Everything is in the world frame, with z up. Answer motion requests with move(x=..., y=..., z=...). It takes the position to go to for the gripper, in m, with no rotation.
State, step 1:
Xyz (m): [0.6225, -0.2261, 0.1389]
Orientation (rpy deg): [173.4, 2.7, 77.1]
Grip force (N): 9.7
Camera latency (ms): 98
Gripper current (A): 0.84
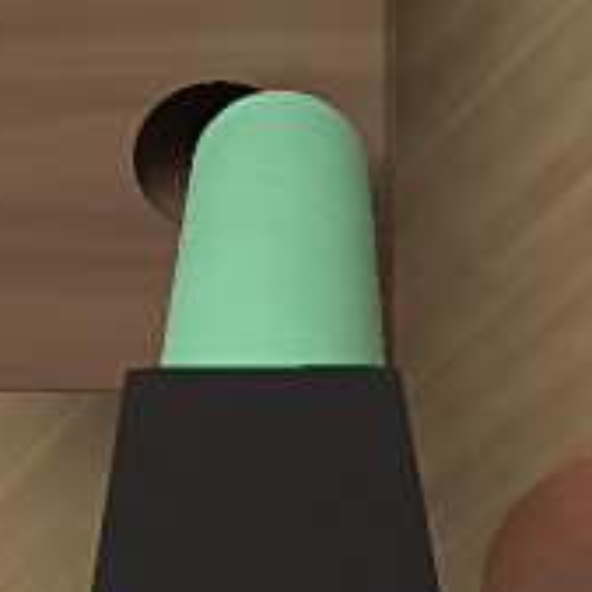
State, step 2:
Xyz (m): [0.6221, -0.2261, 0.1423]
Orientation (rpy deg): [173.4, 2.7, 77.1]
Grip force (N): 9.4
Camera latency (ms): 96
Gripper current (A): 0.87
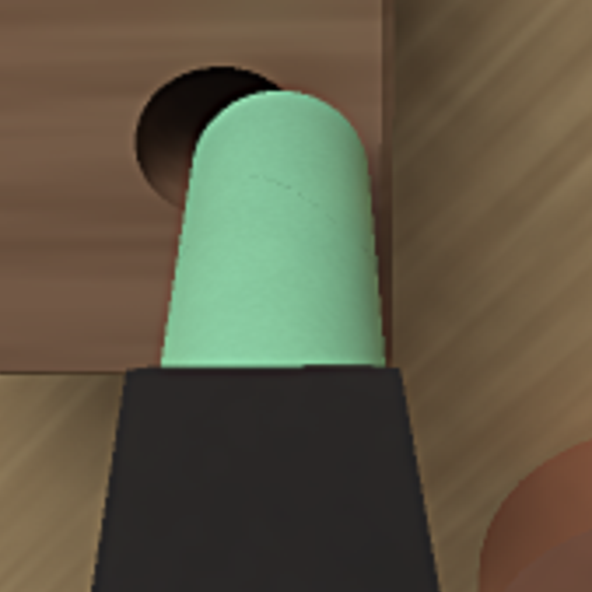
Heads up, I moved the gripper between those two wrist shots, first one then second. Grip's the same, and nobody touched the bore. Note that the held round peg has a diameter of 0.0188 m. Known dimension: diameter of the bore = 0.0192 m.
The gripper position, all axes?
[0.6221, -0.2261, 0.1423]
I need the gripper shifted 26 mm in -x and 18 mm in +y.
move(x=0.5961, y=-0.2081, z=0.1423)
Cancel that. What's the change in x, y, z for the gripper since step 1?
[-0.0004, 0.0000, 0.0034]
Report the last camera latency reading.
96 ms
